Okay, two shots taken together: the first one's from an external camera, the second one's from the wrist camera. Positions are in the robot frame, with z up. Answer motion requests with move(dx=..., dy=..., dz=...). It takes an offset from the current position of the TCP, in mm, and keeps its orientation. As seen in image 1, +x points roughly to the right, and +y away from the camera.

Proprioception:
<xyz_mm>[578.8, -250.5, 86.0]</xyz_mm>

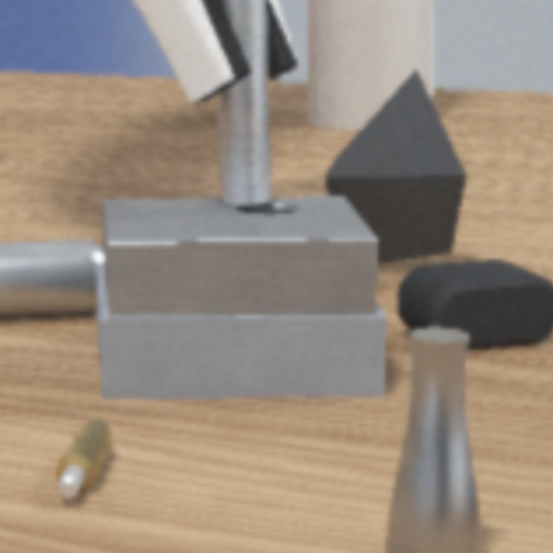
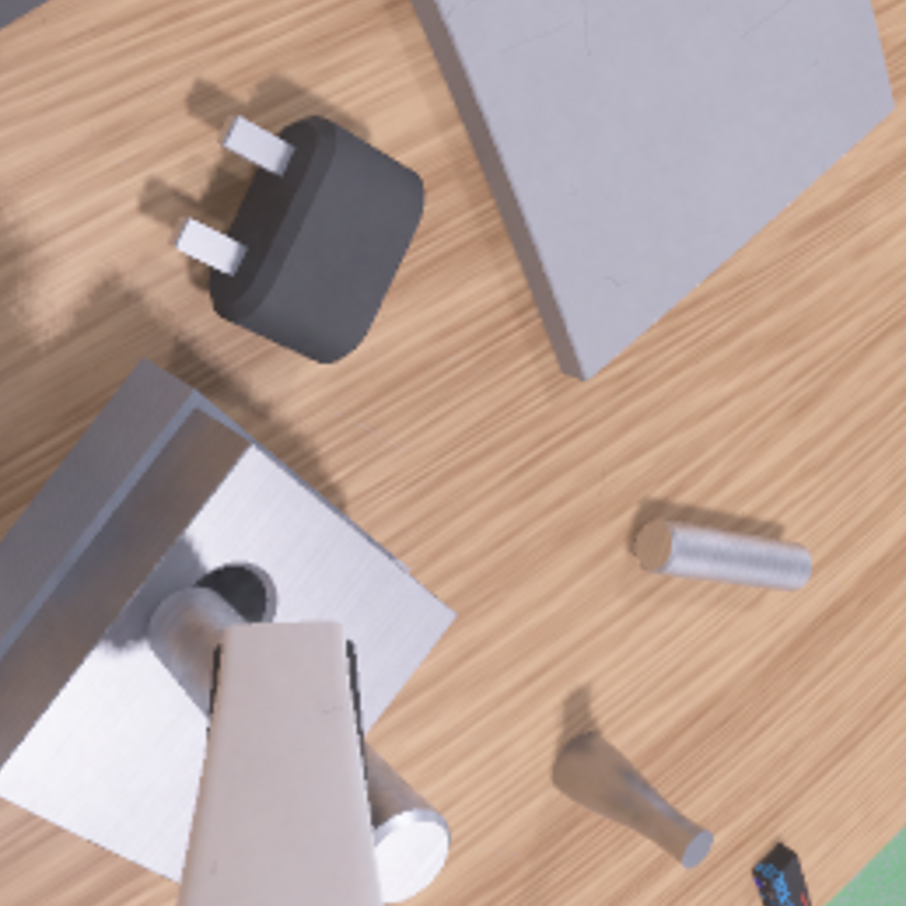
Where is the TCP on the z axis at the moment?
86.0 mm
